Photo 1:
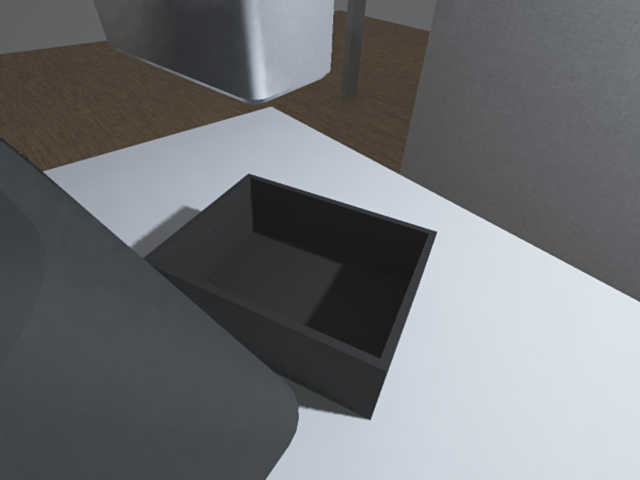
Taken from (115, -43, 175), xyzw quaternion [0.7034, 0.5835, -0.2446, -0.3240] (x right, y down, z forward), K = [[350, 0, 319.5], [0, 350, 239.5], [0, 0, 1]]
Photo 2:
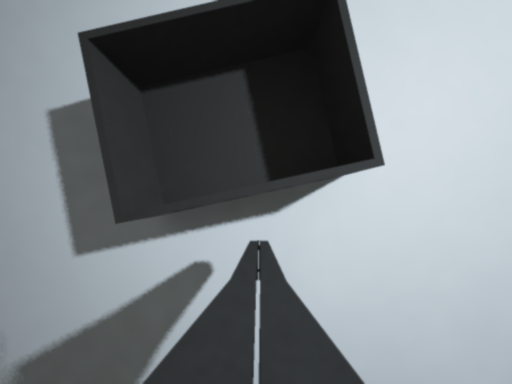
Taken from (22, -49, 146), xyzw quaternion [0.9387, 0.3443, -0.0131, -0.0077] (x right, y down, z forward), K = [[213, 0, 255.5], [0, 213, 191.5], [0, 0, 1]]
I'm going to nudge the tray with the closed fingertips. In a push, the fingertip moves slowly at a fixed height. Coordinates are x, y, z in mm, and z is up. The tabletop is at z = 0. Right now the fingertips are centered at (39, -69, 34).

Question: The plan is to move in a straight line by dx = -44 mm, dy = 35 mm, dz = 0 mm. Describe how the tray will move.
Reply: It slides along with almost no turn.

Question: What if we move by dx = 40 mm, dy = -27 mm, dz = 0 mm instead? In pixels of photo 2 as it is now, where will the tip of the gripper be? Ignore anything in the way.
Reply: (284, 337)

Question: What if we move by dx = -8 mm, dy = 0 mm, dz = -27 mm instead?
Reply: (249, 228)

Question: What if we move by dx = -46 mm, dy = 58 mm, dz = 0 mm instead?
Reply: (263, 107)

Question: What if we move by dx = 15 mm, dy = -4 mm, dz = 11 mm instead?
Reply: (278, 278)

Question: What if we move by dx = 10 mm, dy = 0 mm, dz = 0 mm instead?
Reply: (274, 259)

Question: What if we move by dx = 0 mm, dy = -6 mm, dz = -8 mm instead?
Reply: (252, 251)
